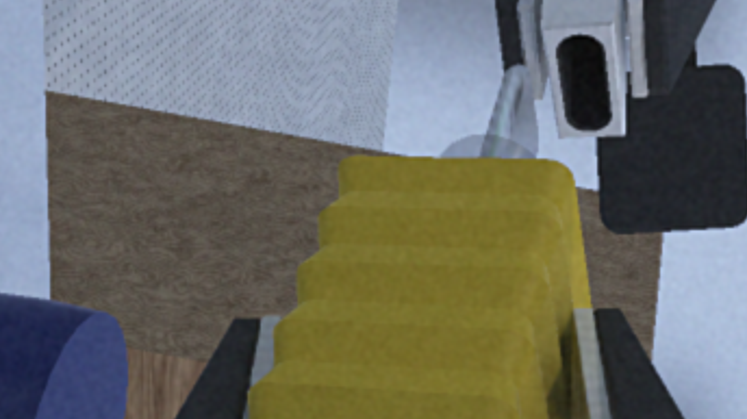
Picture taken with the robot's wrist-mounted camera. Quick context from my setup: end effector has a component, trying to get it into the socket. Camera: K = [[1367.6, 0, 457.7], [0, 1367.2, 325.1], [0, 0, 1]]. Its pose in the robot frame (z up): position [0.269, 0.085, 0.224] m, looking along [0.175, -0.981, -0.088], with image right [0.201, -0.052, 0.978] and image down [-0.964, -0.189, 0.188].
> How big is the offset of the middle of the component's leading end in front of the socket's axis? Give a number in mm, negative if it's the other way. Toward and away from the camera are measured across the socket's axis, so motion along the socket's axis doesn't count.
-1

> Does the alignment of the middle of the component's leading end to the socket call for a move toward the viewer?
yes

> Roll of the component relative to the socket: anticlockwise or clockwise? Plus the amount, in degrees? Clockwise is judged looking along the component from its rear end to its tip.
0.8 deg anticlockwise

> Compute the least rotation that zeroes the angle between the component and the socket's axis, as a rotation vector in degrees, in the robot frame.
[4, 7, 6]

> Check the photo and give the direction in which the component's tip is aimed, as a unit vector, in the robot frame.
[0.87, -0.50, 0.01]

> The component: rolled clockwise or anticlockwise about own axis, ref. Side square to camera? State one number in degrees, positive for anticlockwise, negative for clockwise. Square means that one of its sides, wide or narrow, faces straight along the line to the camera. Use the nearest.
19.5

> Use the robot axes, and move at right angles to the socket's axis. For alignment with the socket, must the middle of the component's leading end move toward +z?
yes

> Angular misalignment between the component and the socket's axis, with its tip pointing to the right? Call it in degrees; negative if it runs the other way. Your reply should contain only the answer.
7.2

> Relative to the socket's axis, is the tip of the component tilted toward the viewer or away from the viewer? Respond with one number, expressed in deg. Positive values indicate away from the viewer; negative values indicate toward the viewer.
6.0

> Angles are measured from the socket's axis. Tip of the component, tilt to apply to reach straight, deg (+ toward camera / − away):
6.0°

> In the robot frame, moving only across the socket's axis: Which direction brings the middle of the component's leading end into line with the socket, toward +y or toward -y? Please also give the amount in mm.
1 mm +y

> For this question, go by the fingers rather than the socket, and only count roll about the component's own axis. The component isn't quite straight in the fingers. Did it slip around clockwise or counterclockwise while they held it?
It slipped around counterclockwise, 8.4 degrees.

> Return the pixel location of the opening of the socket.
[584, 84]

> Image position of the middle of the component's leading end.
[524, 102]

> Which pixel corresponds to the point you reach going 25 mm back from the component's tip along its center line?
[487, 234]

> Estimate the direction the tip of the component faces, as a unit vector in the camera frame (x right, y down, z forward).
[0.21, -0.74, 0.64]

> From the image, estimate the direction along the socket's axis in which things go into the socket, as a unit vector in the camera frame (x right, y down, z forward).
[0.08, -0.82, 0.57]

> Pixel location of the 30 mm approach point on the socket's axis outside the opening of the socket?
[576, 264]

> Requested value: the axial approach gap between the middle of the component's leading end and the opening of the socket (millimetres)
3

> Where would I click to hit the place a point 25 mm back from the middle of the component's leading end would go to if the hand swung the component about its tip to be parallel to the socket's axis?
[512, 251]

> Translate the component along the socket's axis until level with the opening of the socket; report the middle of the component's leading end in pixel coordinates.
[525, 89]
